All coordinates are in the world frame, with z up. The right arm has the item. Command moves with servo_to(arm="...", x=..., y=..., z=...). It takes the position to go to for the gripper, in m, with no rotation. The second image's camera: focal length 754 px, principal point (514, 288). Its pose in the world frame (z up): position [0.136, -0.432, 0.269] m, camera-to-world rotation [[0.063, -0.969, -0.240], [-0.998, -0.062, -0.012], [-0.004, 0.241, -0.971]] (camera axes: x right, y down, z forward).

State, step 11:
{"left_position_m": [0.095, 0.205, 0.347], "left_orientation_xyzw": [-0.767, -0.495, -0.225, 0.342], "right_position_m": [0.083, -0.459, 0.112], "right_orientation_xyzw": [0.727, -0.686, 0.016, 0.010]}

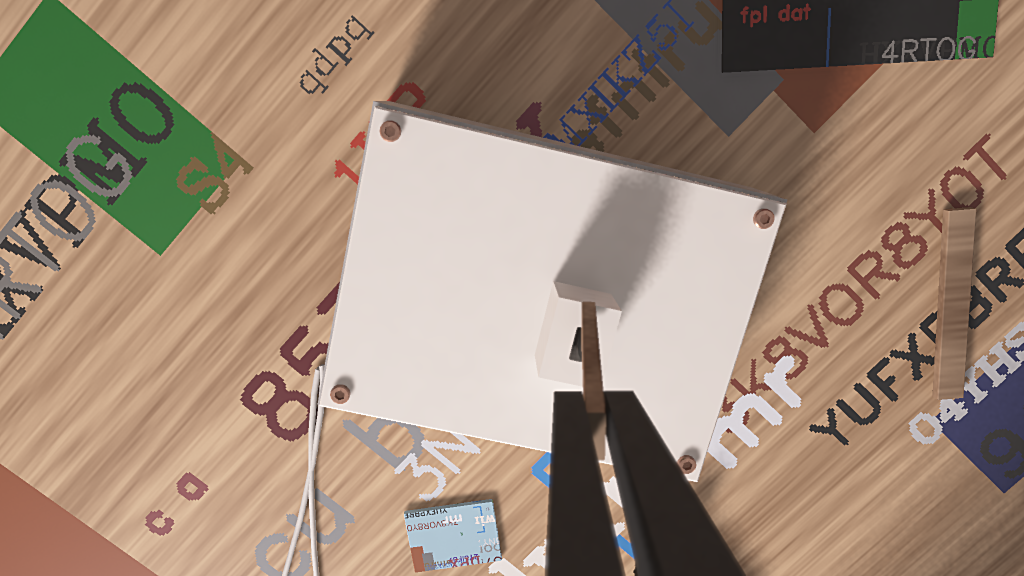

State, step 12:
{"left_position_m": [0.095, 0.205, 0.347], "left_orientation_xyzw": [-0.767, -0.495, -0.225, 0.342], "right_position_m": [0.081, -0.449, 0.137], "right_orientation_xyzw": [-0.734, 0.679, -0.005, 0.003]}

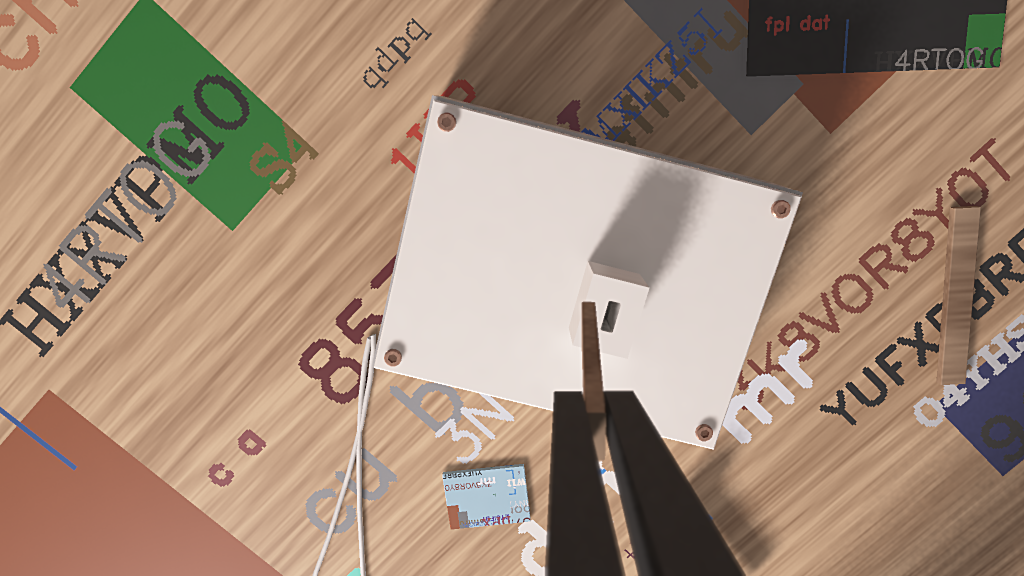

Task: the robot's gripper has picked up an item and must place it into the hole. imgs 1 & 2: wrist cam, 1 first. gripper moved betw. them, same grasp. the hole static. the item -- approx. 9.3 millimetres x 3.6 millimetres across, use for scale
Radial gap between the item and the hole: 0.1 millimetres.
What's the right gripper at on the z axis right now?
0.137
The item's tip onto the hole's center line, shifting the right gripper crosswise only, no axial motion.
servo_to(arm="right", x=0.074, y=-0.459, z=0.137)
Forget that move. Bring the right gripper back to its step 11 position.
servo_to(arm="right", x=0.083, y=-0.459, z=0.112)
